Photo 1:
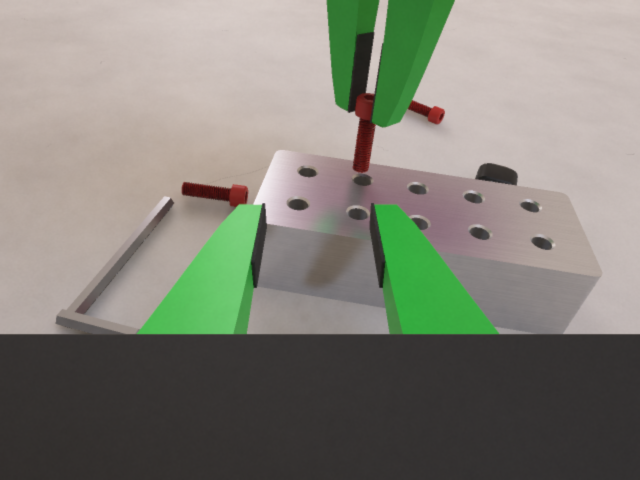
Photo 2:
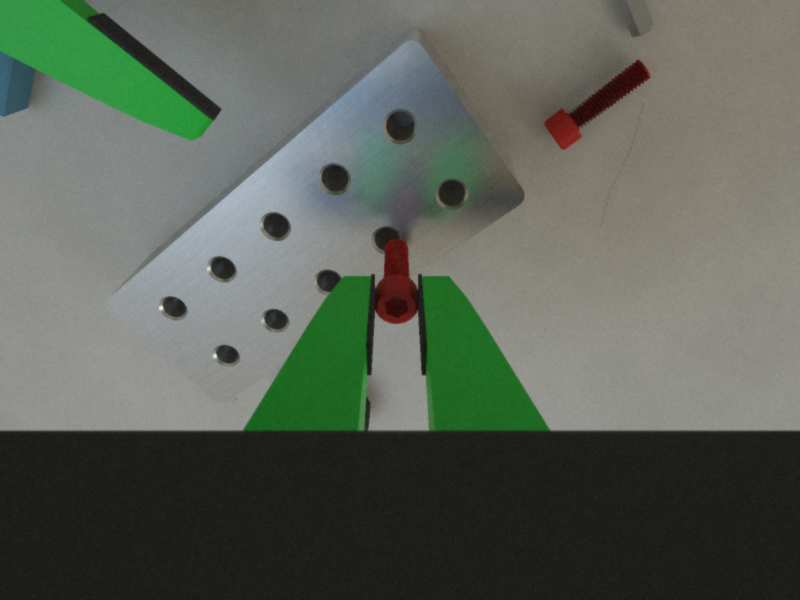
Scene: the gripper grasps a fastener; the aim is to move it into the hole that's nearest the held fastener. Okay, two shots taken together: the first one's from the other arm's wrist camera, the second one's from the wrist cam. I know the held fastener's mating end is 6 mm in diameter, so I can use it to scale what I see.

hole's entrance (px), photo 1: [362, 179]
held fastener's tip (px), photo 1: [360, 169]
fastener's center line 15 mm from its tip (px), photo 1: [366, 130]
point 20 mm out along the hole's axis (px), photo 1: [371, 129]
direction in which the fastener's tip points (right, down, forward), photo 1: [-0.08, 0.80, 0.60]
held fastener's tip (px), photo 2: [396, 249]
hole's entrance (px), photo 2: [387, 240]
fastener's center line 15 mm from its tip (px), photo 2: [396, 279]
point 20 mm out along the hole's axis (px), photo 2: [381, 278]
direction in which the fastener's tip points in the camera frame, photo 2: [0.00, -0.55, 0.83]
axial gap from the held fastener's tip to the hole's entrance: 2.8 mm
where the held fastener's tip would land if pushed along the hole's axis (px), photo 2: [397, 244]
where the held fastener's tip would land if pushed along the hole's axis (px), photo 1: [359, 175]
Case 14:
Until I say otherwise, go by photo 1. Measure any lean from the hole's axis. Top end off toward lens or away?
away
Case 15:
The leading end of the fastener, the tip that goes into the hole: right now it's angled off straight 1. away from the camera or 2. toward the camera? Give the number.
2
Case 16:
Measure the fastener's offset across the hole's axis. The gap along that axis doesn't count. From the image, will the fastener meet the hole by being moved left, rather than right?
No
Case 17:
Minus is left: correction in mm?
1.4 mm
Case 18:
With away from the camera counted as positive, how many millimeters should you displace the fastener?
-2.3 mm
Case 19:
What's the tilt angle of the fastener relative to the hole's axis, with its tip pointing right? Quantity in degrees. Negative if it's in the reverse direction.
1
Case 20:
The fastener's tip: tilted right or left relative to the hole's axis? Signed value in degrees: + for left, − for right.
-1
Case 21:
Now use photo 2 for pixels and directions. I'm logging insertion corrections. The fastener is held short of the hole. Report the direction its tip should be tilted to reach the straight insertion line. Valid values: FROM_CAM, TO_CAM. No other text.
FROM_CAM
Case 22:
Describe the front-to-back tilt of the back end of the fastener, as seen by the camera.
Leaning away from the camera
